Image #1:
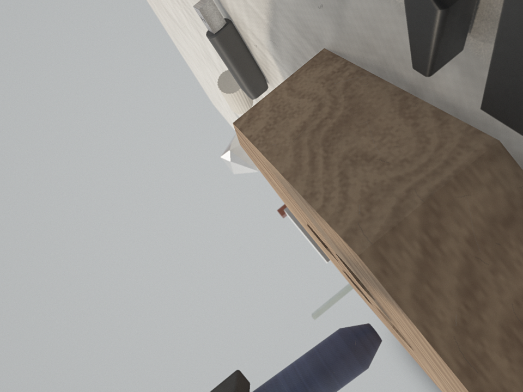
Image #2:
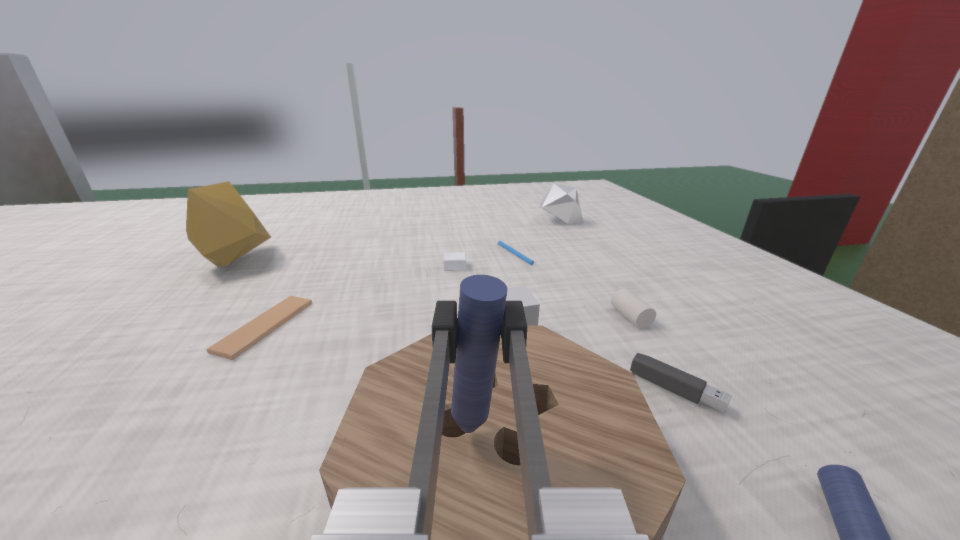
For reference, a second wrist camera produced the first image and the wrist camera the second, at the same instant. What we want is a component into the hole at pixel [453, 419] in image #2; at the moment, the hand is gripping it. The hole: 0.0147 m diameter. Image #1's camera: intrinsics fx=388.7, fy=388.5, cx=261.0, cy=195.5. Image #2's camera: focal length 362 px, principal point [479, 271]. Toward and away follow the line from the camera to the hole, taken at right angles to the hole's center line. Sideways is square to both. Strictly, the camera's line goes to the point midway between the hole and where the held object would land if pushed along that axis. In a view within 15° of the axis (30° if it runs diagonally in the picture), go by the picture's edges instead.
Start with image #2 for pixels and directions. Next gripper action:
Swing the component's back end 4.6° to the left and 4.5° further from the camera, pivoting on its tip. Move the component 5.8 mm to the left and 8.2 mm further from the camera. Then slide it straight in.
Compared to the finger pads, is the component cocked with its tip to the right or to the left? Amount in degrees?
4.9° left
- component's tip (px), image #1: [375, 332]
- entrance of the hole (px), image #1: [393, 327]
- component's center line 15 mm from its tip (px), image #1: [336, 360]
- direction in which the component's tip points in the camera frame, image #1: [0.82, -0.56, 0.07]
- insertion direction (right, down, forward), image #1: [0.77, -0.63, 0.00]
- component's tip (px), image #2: [468, 425]
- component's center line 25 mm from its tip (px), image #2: [473, 379]
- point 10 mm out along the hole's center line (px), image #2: [452, 401]
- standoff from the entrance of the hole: 5.8 mm
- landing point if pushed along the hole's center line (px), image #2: [468, 436]
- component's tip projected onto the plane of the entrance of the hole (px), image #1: [389, 320]
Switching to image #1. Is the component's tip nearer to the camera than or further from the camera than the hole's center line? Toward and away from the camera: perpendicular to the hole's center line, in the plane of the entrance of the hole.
nearer
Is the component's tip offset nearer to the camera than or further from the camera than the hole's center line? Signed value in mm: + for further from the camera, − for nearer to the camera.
-9.8
